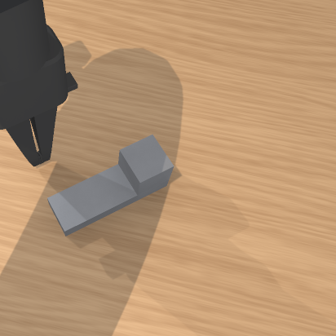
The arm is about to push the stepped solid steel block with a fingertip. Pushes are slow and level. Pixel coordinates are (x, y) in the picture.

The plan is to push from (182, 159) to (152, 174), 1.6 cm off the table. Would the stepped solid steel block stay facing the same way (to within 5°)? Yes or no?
Yes
